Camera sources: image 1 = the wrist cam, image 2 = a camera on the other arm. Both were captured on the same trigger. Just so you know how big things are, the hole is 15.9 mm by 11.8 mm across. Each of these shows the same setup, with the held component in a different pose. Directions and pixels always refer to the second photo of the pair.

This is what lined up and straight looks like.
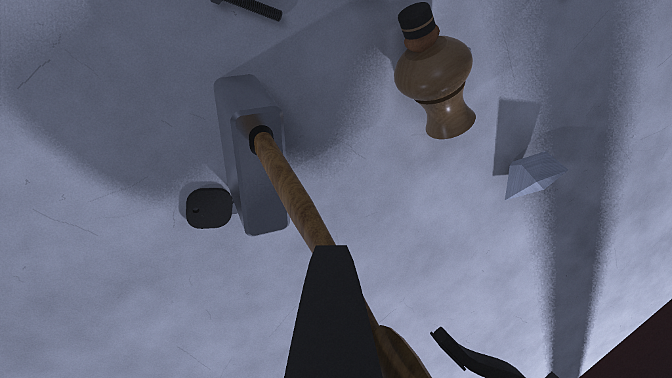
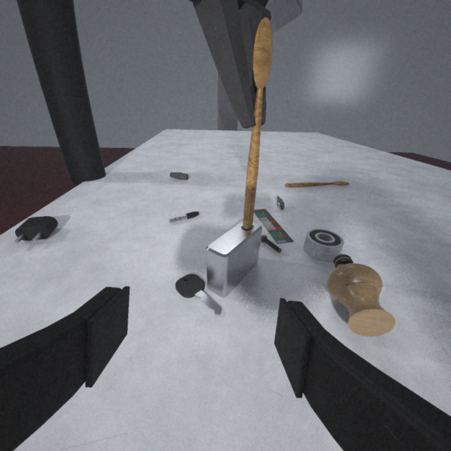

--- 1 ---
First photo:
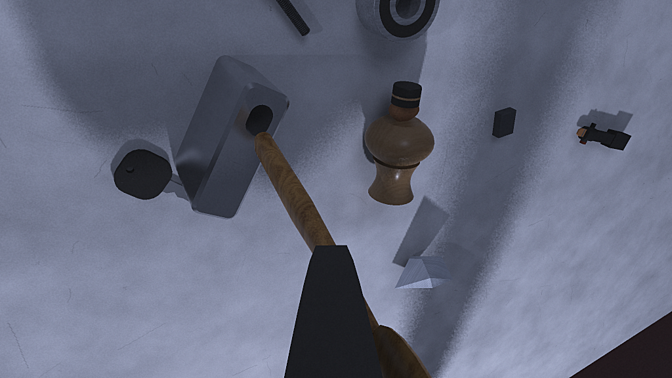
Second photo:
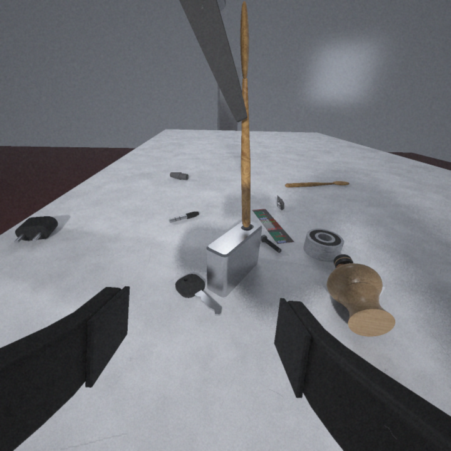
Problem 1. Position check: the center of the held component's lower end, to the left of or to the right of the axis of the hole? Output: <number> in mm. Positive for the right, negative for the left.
-1

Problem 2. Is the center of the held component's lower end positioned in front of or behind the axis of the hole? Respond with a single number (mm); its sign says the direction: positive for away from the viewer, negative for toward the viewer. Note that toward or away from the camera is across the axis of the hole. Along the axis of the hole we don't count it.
-8

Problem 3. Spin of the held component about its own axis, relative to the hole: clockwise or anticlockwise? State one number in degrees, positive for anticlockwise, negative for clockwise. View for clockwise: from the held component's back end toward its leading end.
31

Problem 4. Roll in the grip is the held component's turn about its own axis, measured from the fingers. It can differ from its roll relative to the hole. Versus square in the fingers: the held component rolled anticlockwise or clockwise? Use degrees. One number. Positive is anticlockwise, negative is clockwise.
0

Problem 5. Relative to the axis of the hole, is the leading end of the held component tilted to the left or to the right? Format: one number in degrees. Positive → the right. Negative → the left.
5

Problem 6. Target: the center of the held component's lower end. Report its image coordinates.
[246, 225]

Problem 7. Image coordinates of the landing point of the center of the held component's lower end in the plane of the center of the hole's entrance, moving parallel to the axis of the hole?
[245, 230]

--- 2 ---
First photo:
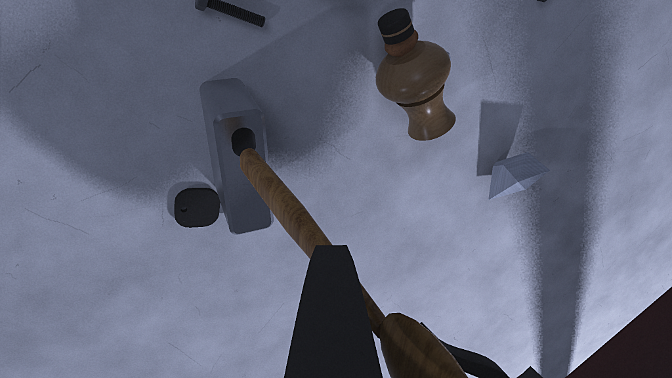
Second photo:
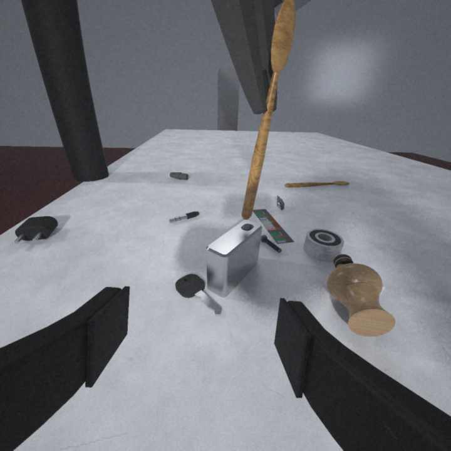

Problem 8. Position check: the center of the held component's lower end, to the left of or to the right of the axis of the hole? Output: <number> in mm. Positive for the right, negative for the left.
-2

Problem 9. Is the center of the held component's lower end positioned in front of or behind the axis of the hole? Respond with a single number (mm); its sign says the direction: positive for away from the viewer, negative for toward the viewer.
-2

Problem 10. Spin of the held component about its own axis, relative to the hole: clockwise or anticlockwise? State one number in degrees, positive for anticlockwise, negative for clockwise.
-5

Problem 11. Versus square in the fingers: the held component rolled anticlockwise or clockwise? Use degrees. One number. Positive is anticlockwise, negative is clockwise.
-5

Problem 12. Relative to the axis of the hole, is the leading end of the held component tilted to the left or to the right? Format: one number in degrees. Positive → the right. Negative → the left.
-6

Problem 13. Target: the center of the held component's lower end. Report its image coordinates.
[245, 218]

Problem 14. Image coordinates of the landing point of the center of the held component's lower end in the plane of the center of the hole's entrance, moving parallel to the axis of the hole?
[245, 227]

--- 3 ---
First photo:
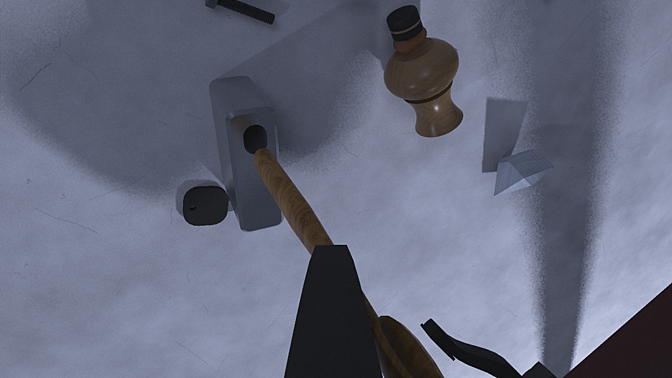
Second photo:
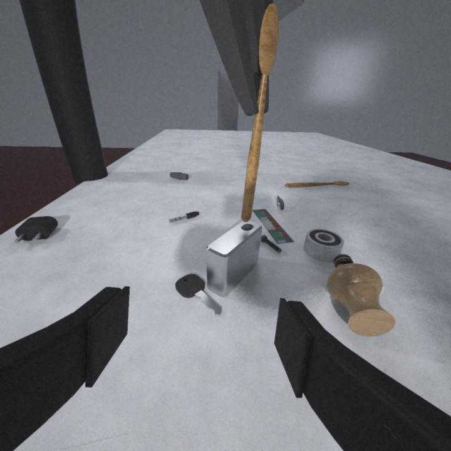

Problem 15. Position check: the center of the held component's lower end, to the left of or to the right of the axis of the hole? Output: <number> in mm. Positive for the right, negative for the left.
-2

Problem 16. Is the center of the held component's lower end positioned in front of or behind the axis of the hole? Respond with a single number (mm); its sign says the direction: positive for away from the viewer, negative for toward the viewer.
-5

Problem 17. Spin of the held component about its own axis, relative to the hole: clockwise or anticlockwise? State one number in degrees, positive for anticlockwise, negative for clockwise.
0

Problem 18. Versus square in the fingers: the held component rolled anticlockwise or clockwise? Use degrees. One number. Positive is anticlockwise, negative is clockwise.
0

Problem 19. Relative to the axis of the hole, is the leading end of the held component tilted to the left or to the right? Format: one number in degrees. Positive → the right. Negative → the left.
-2

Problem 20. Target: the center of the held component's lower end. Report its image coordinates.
[245, 220]

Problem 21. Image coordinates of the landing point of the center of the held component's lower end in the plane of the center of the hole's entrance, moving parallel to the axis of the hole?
[244, 229]

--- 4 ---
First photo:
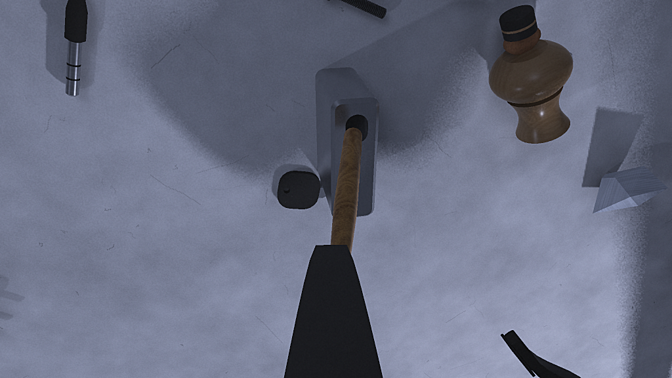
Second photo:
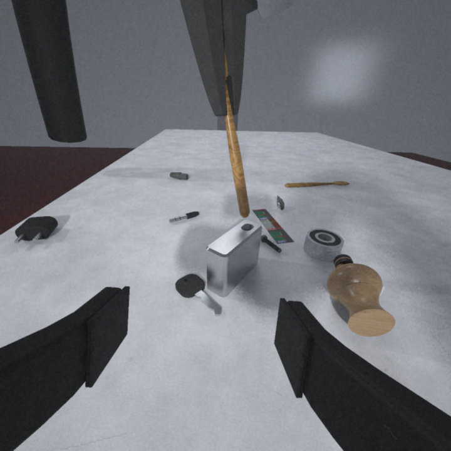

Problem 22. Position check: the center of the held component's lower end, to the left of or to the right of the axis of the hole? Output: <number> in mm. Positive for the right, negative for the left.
-3

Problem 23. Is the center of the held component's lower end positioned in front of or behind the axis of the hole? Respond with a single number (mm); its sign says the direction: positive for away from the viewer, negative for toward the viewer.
3

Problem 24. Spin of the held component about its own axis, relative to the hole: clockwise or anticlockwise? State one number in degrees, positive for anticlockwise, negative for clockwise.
0

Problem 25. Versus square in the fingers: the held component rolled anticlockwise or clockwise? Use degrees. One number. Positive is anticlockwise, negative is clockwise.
0

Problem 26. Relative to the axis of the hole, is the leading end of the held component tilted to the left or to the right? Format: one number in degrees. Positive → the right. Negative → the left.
14

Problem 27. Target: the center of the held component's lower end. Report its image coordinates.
[245, 216]

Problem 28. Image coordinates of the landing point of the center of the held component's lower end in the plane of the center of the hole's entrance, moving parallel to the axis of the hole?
[244, 225]
